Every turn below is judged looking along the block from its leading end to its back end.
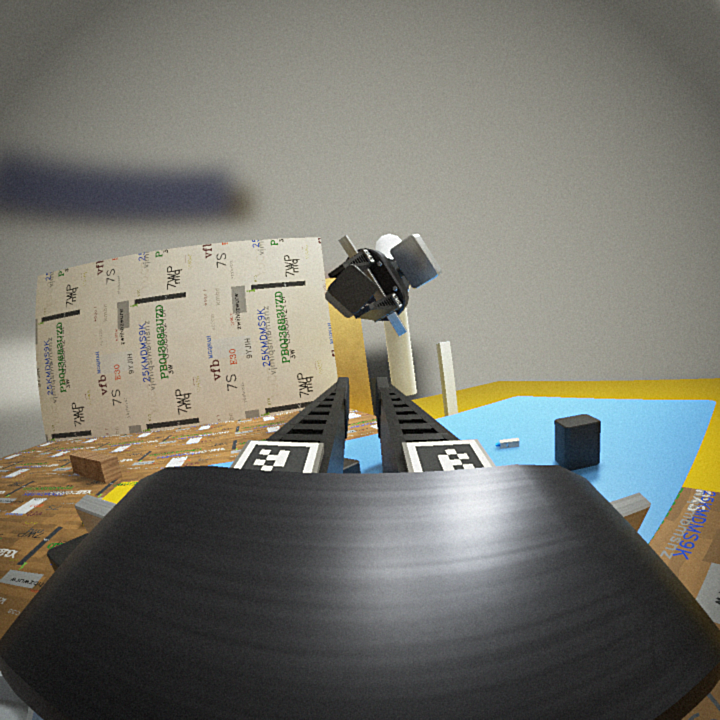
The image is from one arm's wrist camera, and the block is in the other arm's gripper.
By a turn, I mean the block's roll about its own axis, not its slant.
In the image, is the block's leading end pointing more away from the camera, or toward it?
toward

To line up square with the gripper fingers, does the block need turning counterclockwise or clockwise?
clockwise

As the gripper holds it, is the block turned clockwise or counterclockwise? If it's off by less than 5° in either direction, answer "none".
counterclockwise
